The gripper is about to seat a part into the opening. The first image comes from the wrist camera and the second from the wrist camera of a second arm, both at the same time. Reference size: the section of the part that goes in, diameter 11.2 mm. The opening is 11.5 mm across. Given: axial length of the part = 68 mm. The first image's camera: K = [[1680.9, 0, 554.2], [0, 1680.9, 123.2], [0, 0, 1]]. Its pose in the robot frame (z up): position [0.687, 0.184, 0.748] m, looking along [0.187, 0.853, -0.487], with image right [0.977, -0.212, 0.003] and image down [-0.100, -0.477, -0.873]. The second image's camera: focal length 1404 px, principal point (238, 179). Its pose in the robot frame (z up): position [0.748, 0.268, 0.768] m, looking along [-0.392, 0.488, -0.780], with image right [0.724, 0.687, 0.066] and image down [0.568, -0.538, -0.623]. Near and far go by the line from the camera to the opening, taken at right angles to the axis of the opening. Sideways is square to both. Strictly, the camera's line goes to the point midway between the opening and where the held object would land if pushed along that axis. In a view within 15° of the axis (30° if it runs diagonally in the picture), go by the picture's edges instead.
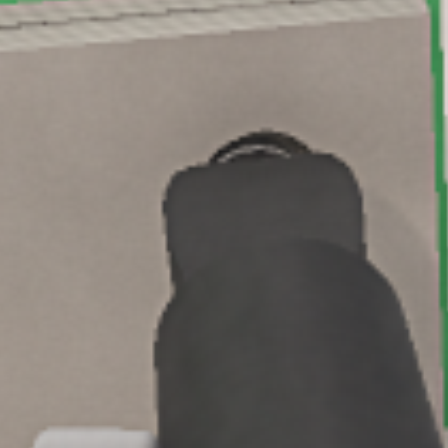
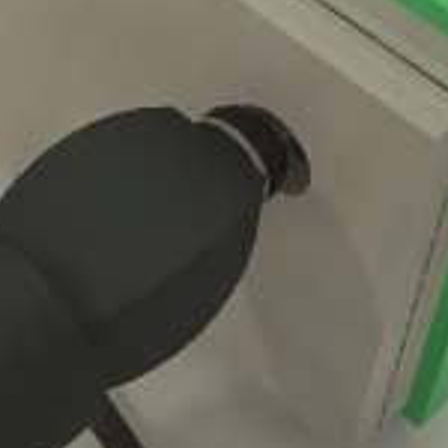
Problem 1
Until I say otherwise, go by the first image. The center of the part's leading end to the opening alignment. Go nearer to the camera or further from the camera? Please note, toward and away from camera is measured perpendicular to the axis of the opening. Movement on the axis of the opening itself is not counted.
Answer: Further
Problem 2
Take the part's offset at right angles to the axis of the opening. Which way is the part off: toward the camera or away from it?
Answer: Toward the camera, 1.1 mm.
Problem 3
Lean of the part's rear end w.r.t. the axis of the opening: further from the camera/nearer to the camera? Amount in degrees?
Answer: Nearer, 2.1°
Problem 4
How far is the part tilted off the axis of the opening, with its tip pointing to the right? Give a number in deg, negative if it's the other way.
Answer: -1.4
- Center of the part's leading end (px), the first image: (253, 175)
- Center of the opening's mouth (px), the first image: (265, 176)
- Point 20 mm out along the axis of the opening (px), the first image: (279, 278)
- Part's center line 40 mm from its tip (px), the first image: (289, 390)
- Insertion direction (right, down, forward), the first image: [-0.21, -0.48, 0.85]
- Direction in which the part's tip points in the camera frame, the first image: [-0.23, -0.44, 0.87]
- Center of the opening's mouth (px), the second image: (270, 151)
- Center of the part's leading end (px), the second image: (253, 144)
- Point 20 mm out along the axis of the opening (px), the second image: (135, 256)
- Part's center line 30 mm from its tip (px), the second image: (44, 306)
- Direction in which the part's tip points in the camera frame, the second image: [0.67, -0.53, 0.53]
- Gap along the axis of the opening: 1.4 mm
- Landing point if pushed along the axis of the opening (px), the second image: (262, 137)
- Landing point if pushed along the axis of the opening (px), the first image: (252, 169)
